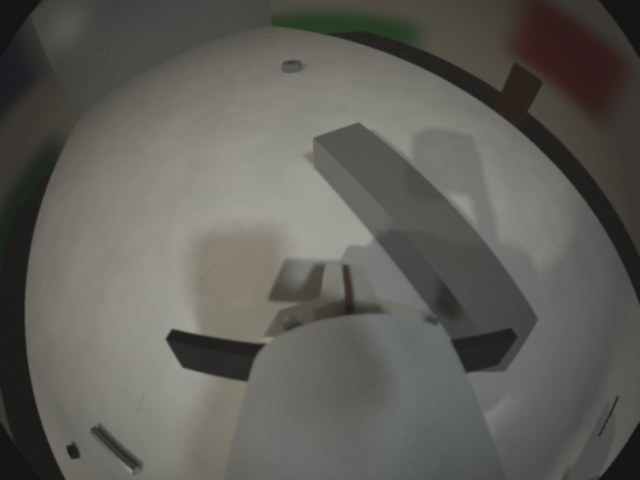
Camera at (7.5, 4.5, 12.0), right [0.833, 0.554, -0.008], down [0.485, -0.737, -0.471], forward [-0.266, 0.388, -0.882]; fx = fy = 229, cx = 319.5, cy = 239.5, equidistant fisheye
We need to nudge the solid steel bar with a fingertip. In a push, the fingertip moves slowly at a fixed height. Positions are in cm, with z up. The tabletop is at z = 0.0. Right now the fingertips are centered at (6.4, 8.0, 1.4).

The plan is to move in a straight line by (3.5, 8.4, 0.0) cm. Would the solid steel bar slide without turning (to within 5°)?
No

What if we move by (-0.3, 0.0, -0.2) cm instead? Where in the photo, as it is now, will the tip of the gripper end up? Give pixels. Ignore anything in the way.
(339, 277)

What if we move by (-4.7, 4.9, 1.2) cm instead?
(320, 162)

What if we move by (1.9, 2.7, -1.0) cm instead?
(394, 262)
